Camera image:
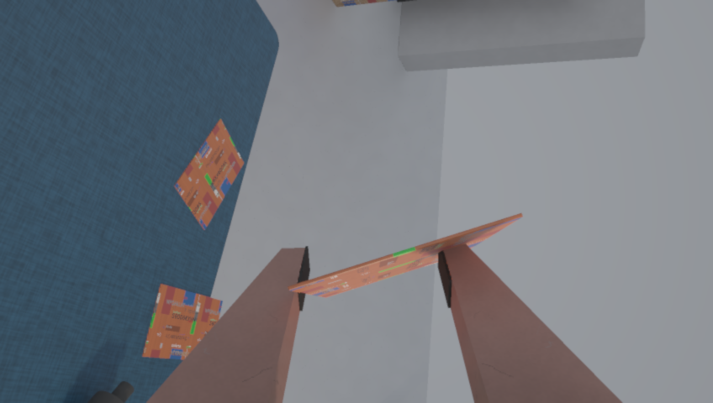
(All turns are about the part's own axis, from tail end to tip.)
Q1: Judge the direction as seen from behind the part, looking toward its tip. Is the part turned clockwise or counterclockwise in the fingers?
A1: Counterclockwise

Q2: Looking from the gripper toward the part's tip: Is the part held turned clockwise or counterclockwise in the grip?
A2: Counterclockwise
